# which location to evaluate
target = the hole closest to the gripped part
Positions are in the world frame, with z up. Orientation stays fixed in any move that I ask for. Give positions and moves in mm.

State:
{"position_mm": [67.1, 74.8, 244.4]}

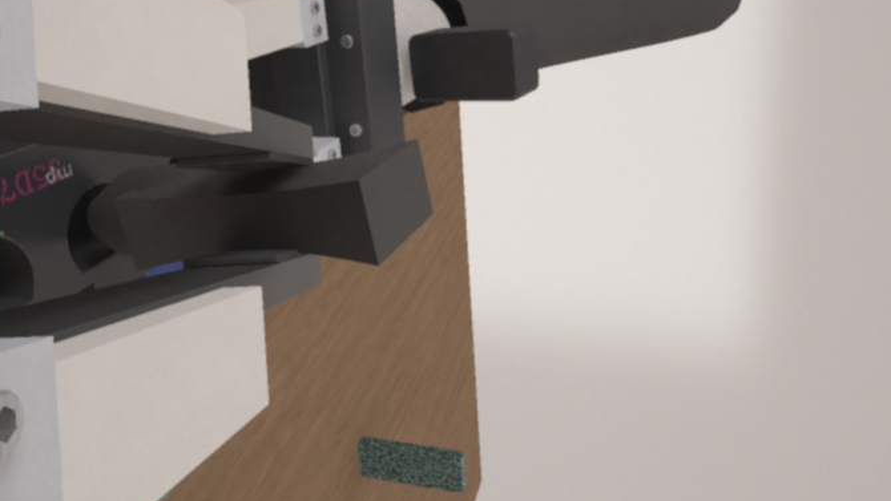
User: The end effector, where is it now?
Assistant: [67.1, 74.8, 244.4]
